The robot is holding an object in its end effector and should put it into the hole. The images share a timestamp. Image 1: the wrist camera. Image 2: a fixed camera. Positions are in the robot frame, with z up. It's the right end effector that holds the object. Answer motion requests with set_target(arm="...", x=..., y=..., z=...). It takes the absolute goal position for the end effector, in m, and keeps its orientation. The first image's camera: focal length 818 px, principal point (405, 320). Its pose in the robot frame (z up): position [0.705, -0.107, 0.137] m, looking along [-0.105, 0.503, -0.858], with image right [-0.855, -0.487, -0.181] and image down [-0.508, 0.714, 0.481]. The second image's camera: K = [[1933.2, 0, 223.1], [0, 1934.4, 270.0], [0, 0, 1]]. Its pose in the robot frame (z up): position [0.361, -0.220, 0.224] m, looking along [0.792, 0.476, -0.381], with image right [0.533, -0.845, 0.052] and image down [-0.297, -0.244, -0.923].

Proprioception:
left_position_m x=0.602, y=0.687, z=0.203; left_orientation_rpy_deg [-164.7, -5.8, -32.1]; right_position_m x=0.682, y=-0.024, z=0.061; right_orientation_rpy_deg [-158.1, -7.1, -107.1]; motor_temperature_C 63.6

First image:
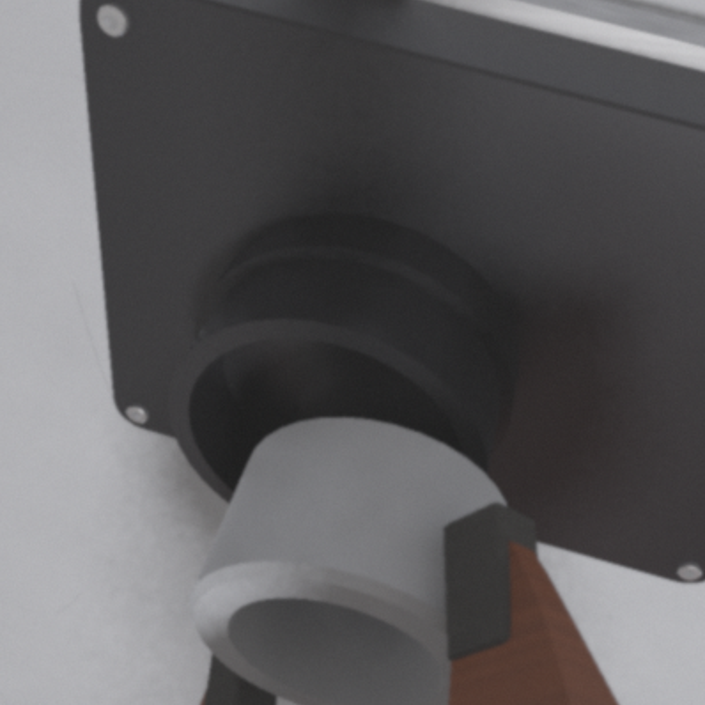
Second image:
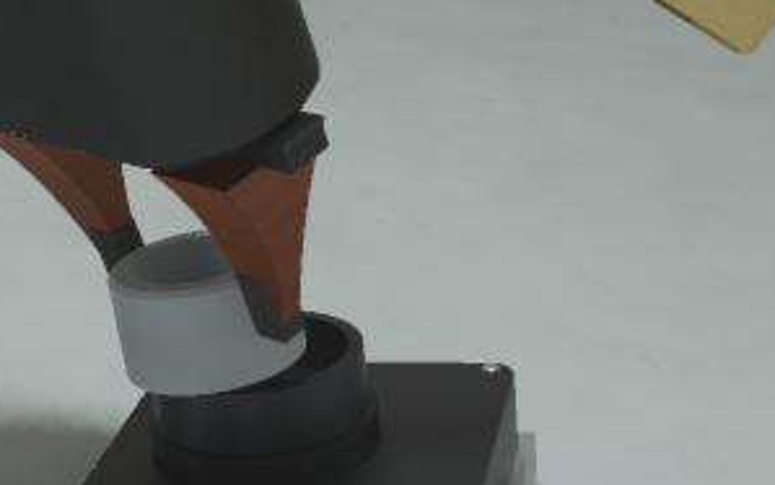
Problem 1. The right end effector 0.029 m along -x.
set_target(arm="right", x=0.653, y=-0.024, z=0.061)
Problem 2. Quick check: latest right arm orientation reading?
[-158.1, -7.1, -107.1]
